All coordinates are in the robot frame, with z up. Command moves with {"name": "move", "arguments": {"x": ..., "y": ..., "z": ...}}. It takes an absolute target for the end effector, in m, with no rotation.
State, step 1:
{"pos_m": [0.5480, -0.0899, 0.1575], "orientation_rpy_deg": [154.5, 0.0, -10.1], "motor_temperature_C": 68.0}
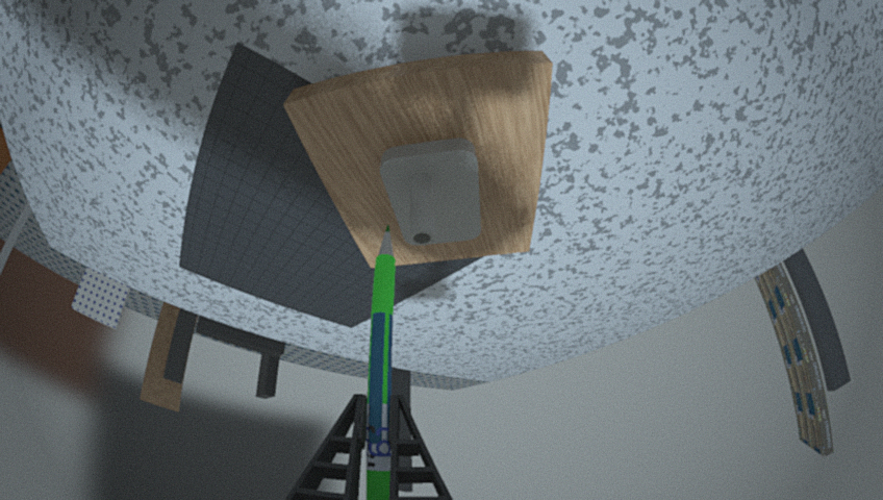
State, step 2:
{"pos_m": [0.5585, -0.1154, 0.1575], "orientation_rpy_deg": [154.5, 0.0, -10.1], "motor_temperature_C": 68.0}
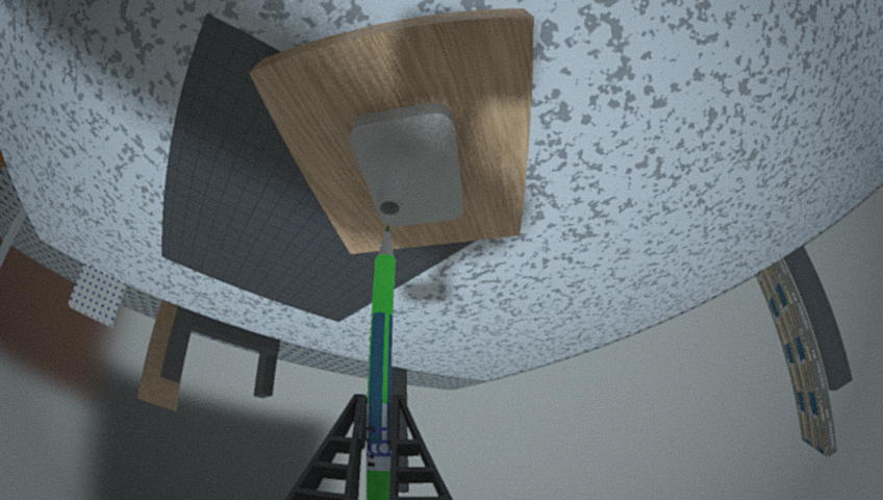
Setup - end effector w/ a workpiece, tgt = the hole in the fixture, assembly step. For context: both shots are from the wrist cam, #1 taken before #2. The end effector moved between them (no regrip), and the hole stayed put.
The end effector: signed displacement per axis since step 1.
[0.0105, -0.0255, 0.0000]

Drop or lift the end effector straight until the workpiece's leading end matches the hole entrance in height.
{"name": "move", "arguments": {"x": 0.5585, "y": -0.1154, "z": 0.1471}}
